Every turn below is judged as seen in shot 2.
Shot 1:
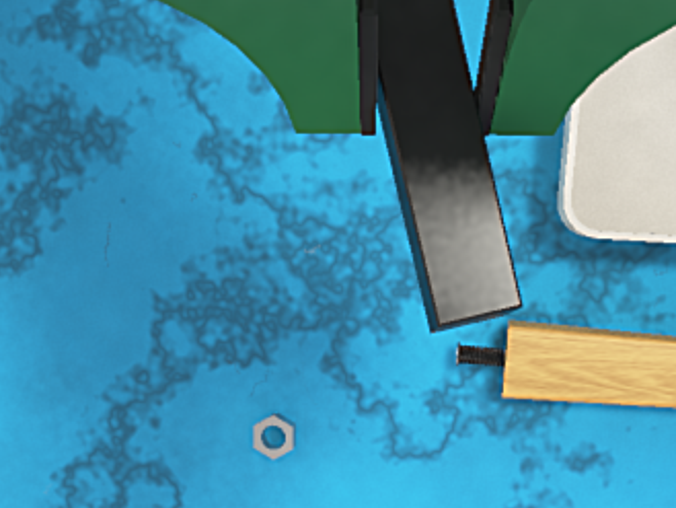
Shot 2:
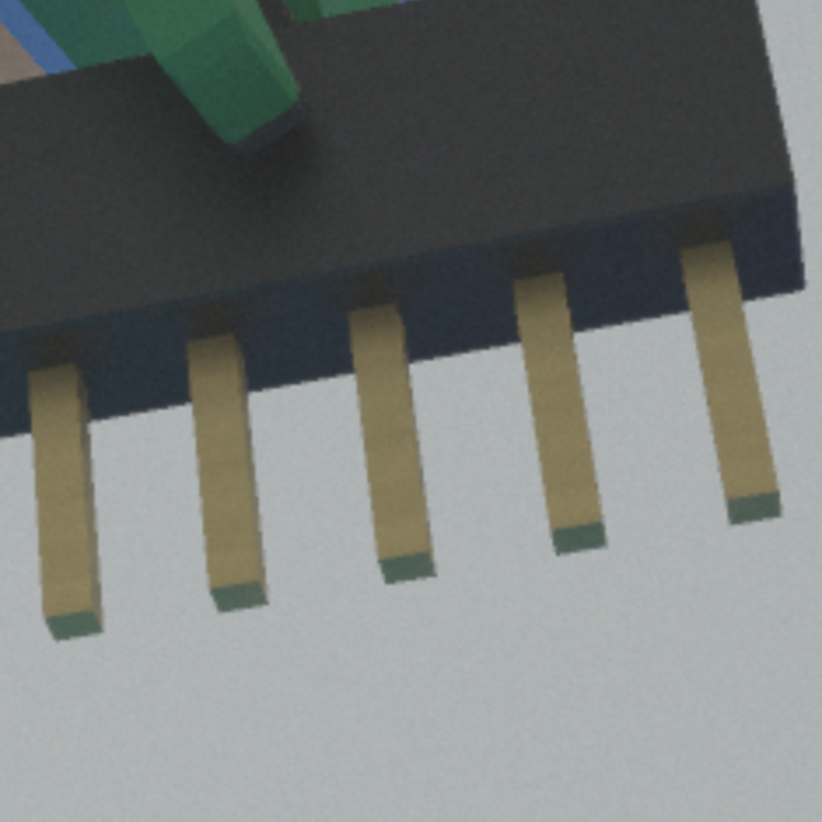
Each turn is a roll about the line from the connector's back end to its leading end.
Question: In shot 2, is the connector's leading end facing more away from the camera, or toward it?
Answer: toward

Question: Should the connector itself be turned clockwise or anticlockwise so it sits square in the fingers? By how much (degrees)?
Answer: anticlockwise, 14°
